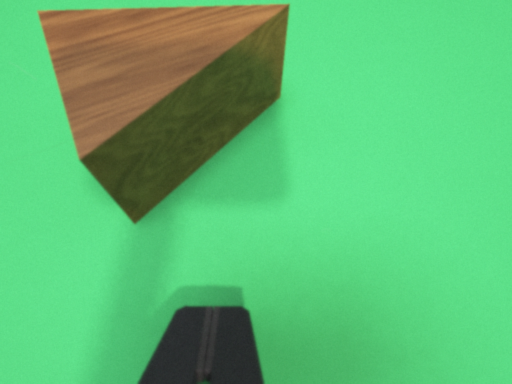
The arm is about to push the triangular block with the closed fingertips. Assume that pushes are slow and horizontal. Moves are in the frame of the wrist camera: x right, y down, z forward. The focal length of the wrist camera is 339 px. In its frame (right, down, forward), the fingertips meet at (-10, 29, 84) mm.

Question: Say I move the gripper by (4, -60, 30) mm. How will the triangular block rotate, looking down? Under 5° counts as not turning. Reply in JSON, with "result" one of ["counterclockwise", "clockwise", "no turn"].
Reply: {"result": "counterclockwise"}

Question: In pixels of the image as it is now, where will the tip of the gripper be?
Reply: (237, 100)
